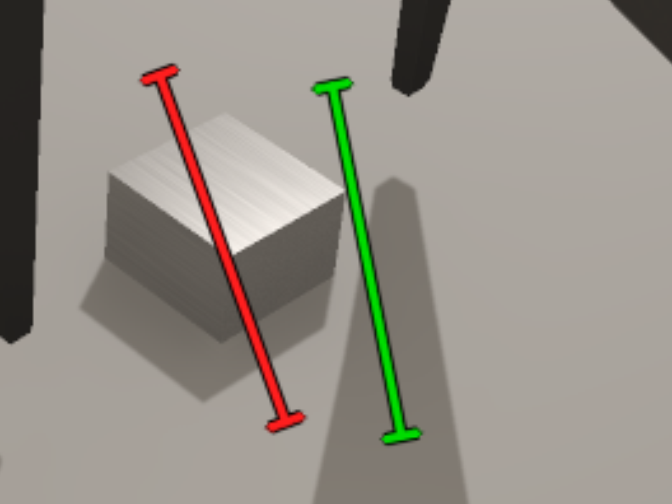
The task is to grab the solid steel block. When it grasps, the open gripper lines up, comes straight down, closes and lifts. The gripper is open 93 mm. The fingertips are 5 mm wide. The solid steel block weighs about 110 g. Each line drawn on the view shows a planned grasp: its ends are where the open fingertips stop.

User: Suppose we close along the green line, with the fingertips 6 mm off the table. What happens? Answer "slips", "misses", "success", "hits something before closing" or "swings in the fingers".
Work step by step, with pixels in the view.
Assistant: Open fingertips: (332, 86) and (401, 436)
Way in: clear.
Between the pads: nothing. They close 2 mm to the side of it.
Answer: misses
